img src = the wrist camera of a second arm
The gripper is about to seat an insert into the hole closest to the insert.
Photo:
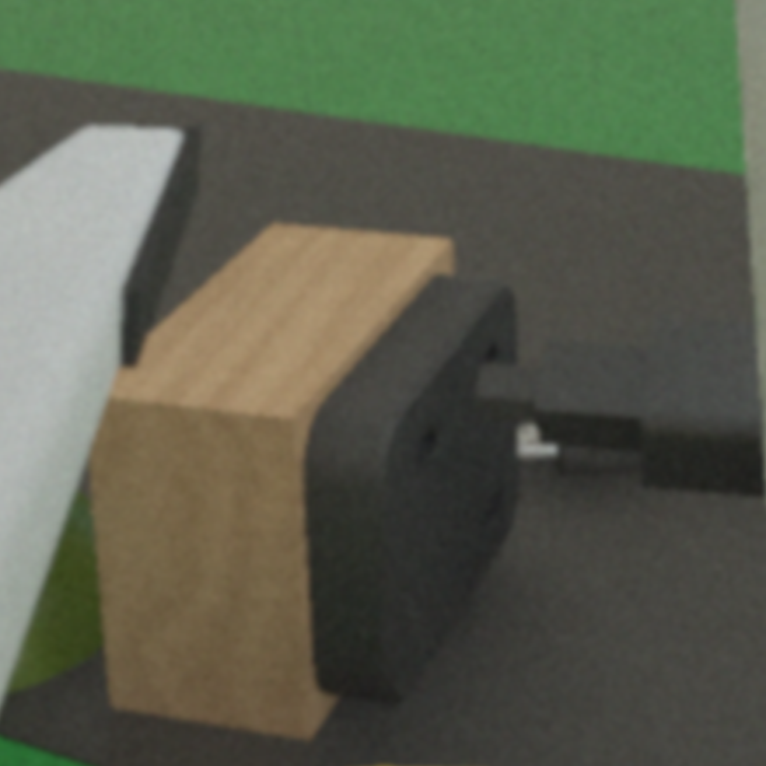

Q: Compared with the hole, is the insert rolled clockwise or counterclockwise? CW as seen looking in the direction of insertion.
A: counterclockwise
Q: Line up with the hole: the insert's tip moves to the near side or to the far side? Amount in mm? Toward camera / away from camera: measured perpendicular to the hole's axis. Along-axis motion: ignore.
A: far side, 3 mm
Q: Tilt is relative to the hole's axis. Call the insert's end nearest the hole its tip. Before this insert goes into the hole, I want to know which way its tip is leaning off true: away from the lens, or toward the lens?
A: Toward the lens
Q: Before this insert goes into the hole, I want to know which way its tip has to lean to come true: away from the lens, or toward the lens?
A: Away from the lens
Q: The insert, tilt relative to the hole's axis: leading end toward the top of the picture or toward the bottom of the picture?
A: down
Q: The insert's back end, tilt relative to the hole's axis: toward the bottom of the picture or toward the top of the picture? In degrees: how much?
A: up, 2 degrees
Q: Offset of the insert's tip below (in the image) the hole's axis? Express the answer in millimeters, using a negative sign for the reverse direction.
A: -8
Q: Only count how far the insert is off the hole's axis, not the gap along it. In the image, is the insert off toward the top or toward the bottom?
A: Top
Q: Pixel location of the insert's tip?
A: (479, 386)
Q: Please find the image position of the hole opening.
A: (426, 445)
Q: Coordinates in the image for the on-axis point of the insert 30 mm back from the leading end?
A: (736, 406)
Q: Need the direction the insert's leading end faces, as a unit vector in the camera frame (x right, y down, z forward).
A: [-0.98, -0.06, 0.20]
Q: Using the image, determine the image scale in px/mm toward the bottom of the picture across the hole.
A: 8.4
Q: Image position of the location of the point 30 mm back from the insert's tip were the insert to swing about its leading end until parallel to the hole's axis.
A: (732, 414)
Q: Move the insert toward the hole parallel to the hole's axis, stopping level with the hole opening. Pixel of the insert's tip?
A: (425, 380)
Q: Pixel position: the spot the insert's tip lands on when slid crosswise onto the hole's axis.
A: (479, 451)
